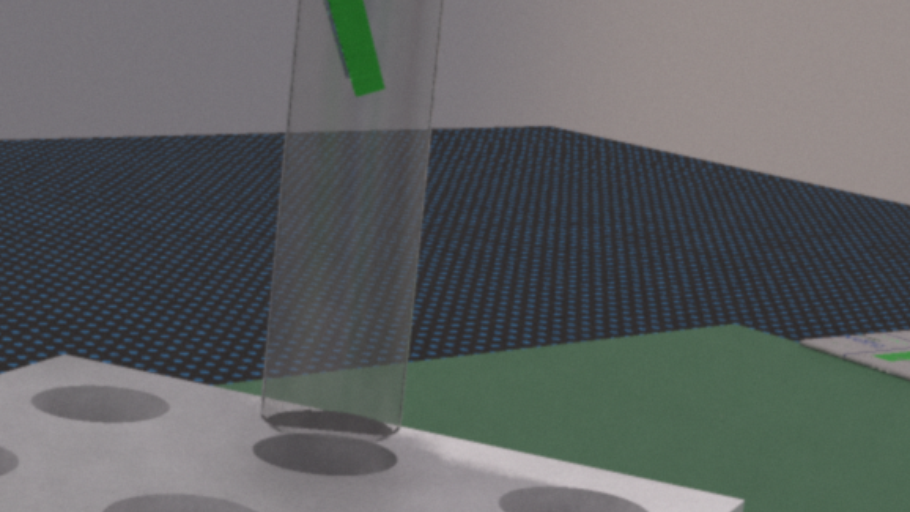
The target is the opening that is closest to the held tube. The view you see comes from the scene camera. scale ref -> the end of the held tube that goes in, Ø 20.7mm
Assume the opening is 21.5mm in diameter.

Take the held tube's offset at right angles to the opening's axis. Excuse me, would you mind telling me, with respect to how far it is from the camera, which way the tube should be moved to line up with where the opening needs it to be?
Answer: Farther from the camera
